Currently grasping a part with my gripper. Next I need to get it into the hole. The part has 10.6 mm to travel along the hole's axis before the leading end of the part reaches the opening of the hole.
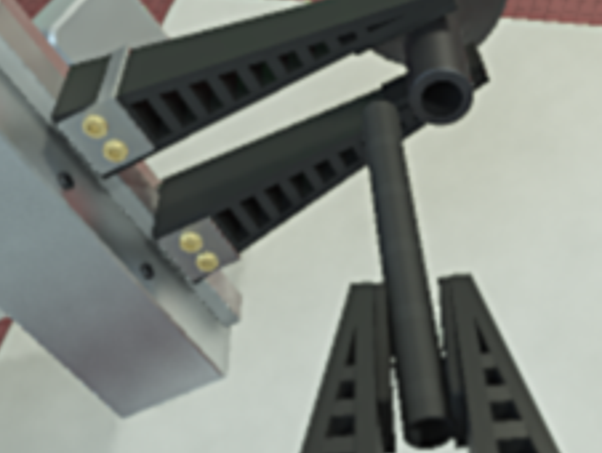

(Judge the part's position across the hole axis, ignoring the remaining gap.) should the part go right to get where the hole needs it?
yes

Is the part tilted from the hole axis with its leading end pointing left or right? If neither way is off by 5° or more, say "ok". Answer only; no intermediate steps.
ok

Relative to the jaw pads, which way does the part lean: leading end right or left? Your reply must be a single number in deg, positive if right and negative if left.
-3

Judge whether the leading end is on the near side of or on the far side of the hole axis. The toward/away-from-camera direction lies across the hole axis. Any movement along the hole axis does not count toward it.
Near side

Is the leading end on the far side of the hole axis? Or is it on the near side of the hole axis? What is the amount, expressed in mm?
Near side, 3 mm
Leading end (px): (379, 116)
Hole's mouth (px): (441, 98)
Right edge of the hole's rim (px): (463, 96)
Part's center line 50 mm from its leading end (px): (402, 260)
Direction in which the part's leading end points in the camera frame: [-0.13, -0.67, 0.73]
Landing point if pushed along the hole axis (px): (378, 93)
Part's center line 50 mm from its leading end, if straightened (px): (388, 259)
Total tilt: 3°
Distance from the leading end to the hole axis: 15 mm
